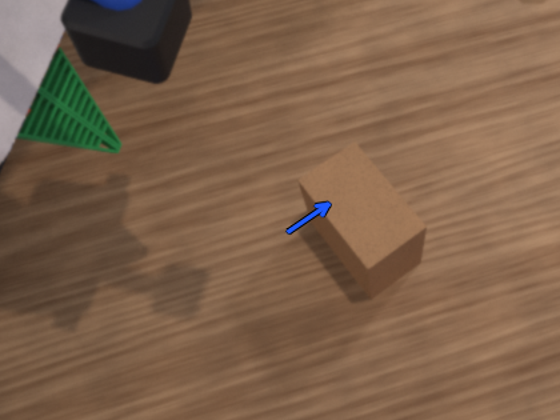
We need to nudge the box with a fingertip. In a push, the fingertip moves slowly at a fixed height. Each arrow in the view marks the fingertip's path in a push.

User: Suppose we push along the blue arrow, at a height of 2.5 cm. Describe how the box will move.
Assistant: It slides, and turns clockwise by about 15° (seen from above).
